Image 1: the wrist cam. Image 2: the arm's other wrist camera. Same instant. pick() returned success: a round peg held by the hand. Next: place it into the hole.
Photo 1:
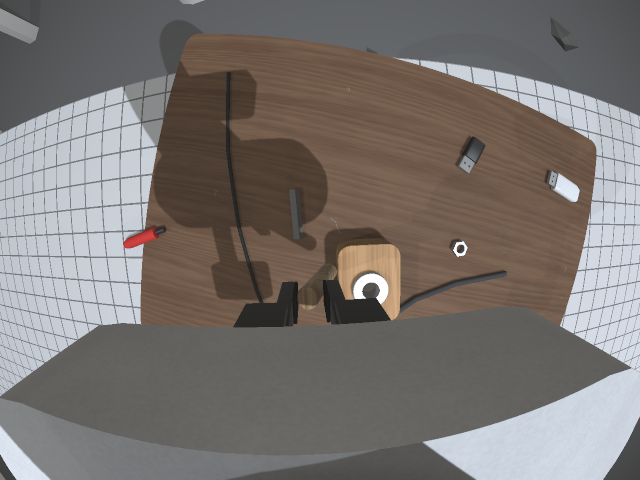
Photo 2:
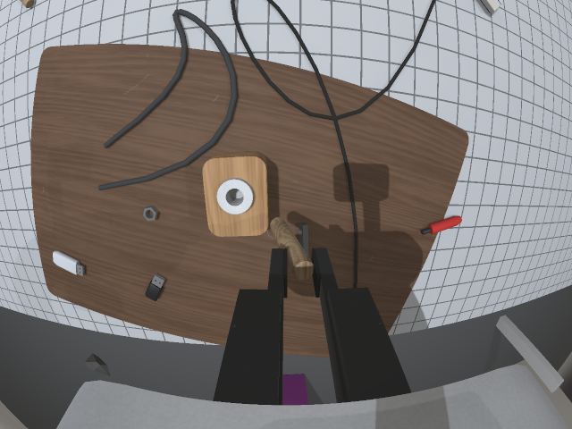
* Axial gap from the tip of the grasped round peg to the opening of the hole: 9 mm
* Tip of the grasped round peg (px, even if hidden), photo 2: [278, 224]
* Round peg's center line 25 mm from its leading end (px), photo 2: [286, 238]
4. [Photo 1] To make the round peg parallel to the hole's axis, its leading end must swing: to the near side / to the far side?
Near side
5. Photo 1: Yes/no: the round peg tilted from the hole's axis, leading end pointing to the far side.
Yes
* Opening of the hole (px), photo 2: [234, 197]
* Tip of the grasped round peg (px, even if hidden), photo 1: [328, 271]
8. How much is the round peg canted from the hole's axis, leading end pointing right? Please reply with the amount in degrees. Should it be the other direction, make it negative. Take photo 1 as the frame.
10
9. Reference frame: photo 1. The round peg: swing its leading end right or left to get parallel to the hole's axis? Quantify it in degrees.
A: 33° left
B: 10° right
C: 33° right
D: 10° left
D
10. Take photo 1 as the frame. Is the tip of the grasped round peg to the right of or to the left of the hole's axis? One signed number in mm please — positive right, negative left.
-26
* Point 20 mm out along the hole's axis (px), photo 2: [231, 205]
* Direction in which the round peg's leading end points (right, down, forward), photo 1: [0.20, -0.12, 0.97]
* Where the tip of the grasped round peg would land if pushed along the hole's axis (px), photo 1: [328, 268]
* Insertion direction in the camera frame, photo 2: [-0.06, -0.35, 0.94]
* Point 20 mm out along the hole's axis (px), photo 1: [375, 299]
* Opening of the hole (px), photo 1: [371, 290]
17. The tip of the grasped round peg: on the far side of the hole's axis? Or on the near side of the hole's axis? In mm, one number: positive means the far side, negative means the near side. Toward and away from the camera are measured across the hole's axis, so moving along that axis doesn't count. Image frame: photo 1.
-26
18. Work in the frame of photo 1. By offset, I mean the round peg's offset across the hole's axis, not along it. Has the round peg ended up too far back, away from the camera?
No
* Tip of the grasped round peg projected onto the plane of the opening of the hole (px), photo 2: [277, 219]
